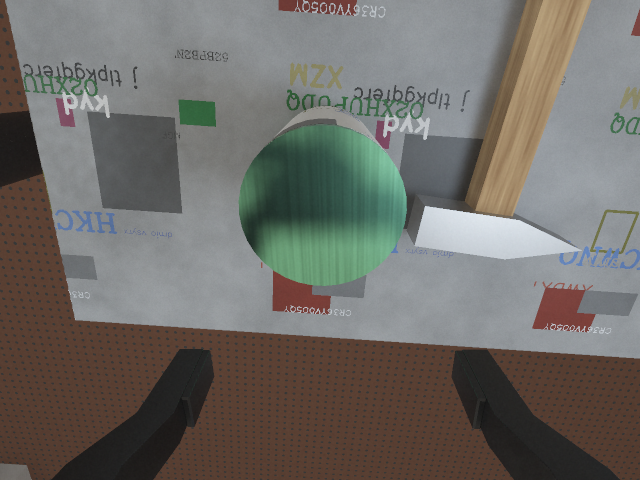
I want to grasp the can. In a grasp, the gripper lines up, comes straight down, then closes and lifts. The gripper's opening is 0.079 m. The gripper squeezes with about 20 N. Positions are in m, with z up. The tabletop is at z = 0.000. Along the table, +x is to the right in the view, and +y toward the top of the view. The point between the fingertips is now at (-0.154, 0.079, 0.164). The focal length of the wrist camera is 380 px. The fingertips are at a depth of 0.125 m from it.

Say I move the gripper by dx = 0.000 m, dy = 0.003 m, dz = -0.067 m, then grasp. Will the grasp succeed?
No.

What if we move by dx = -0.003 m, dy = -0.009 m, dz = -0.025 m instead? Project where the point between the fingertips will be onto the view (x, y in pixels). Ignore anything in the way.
(324, 337)

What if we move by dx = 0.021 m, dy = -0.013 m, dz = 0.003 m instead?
(394, 401)

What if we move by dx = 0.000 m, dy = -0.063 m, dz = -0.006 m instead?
(329, 476)

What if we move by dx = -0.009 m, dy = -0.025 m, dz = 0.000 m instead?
(304, 418)
